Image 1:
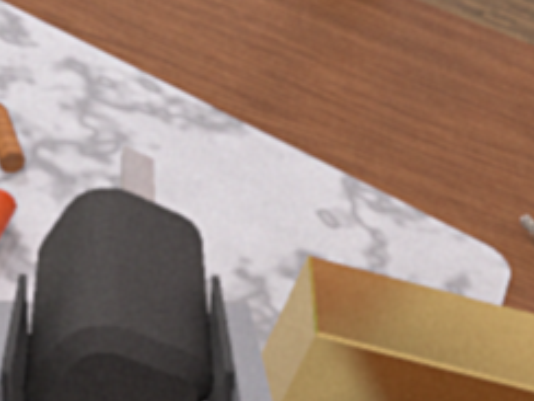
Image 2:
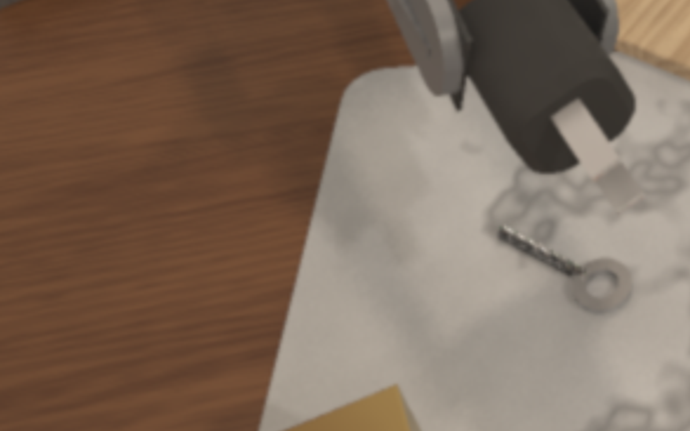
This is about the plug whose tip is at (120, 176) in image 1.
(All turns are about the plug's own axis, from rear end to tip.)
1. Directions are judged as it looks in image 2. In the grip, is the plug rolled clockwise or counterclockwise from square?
Counterclockwise
